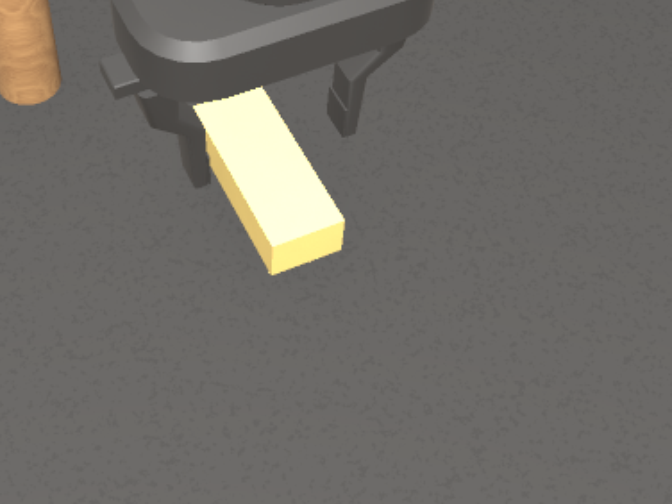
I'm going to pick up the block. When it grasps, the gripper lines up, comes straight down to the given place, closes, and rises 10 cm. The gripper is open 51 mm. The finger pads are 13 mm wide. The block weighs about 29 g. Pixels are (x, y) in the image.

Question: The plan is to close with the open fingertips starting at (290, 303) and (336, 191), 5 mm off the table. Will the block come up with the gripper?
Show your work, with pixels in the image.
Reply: Way in: clear.
The fingers overlap it by 12 mm from their tips.
They meet a corner or a slope.
That's too steep for friction to hold.
Answer: No.
